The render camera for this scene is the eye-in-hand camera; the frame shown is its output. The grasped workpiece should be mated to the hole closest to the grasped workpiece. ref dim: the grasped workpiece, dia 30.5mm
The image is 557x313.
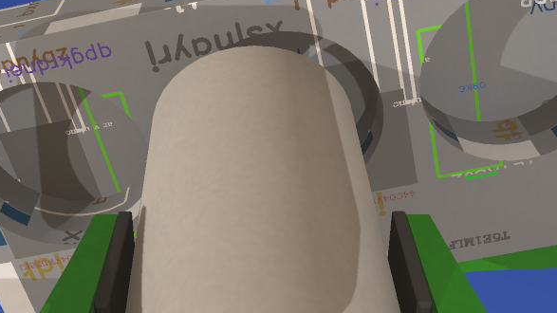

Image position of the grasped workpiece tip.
(253, 130)

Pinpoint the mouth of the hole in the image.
(283, 122)

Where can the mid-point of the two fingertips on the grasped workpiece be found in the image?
(261, 266)

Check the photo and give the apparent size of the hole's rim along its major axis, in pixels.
201 px

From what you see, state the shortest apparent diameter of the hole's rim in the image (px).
171 px

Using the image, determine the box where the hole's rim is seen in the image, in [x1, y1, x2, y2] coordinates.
[183, 31, 383, 203]

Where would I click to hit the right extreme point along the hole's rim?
(383, 116)

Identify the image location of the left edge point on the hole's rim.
(182, 128)

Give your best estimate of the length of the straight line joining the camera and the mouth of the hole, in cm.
11.1 cm

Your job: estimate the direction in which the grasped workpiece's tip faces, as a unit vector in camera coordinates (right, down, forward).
[-0.03, -0.53, 0.85]

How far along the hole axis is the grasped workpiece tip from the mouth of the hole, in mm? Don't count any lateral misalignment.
2 mm

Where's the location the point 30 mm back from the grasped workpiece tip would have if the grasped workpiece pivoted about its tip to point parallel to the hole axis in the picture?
(256, 272)

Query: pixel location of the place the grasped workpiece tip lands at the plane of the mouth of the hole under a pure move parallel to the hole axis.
(253, 123)

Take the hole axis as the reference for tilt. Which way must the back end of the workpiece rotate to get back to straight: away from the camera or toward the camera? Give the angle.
Toward the camera, 6.8°

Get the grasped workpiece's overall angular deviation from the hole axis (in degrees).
6.9°
